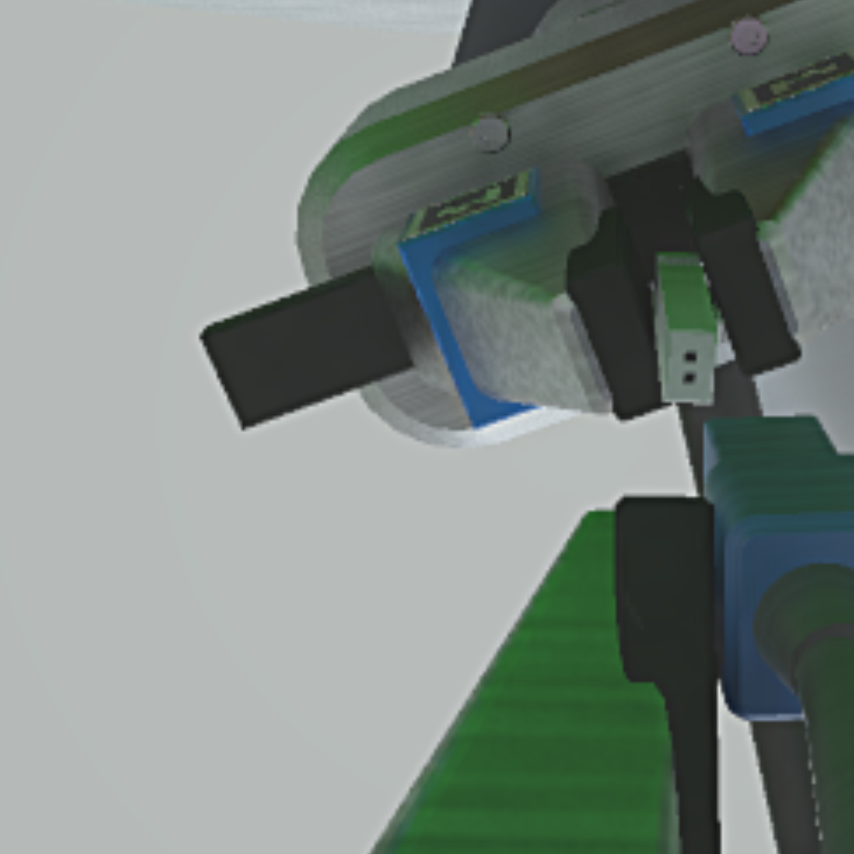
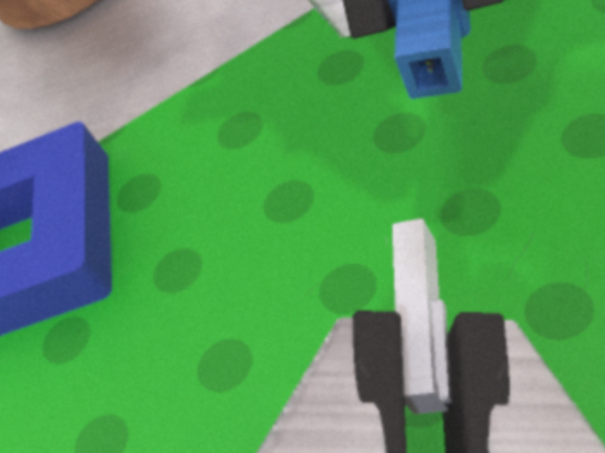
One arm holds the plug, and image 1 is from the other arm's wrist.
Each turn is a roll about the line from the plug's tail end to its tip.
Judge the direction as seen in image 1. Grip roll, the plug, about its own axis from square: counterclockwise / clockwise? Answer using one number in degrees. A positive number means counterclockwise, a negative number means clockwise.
-23
